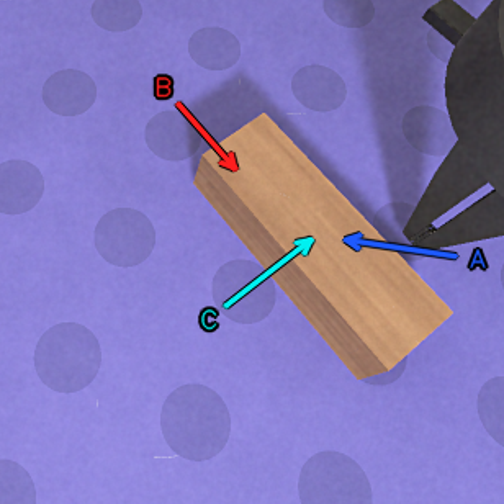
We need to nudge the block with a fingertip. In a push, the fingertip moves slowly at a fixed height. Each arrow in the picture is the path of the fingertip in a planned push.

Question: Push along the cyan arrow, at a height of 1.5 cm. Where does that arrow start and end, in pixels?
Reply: From (226, 305) to (310, 240)

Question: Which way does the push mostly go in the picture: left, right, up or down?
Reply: right

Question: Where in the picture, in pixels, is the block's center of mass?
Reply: (309, 241)

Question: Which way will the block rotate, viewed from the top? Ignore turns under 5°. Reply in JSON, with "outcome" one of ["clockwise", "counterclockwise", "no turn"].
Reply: {"outcome": "no turn"}
